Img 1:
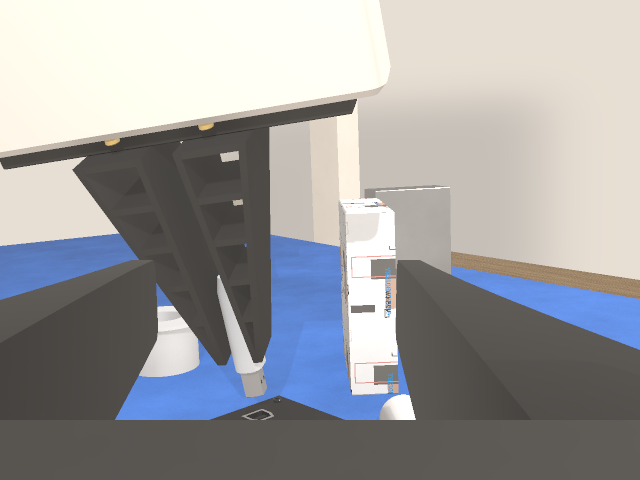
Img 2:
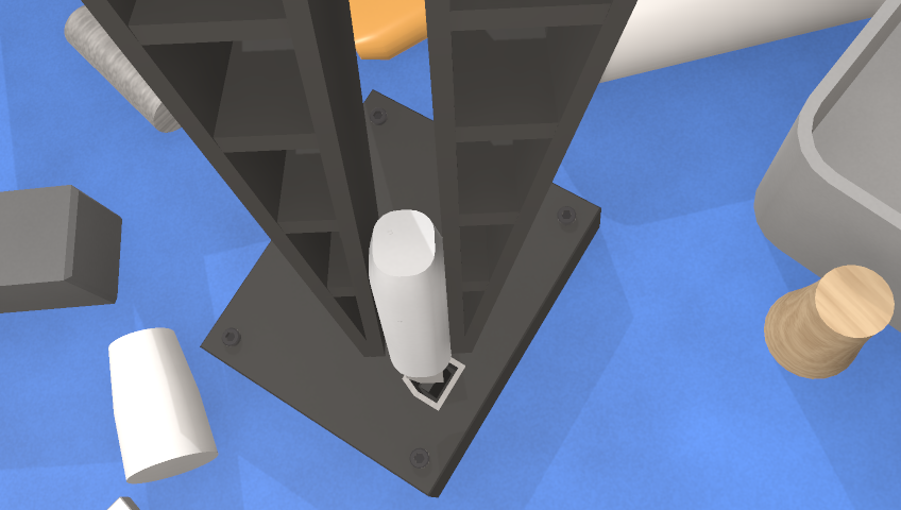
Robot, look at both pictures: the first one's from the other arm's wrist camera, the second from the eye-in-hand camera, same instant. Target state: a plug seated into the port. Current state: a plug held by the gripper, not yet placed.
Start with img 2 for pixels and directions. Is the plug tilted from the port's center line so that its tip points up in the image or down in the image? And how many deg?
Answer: down, 10 degrees
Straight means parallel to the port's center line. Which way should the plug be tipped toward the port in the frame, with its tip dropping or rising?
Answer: rising
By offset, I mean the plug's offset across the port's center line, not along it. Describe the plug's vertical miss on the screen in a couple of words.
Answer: Too far up
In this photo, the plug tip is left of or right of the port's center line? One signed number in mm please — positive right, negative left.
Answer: 0.2
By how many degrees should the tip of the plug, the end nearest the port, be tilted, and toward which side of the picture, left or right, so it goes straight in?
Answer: 6° to the right
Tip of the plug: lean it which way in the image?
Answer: Right
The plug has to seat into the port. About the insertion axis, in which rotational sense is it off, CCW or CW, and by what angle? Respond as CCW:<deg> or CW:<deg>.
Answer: CCW:35
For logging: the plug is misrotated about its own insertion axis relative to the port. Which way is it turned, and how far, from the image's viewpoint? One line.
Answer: counterclockwise 35 degrees
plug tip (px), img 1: [257, 392]
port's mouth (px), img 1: [259, 415]
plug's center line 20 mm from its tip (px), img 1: [247, 349]
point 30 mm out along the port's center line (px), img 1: [255, 346]
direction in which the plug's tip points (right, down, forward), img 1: [0.18, 0.94, 0.27]
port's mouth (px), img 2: [431, 375]
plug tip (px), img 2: [424, 364]
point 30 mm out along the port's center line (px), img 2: [405, 350]
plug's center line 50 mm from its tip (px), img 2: [405, 252]
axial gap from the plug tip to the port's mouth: 10.4 mm
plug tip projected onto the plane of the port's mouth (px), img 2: [432, 372]
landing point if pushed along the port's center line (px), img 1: [258, 416]
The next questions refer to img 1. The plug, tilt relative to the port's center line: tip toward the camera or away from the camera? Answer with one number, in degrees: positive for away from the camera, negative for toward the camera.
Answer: 7
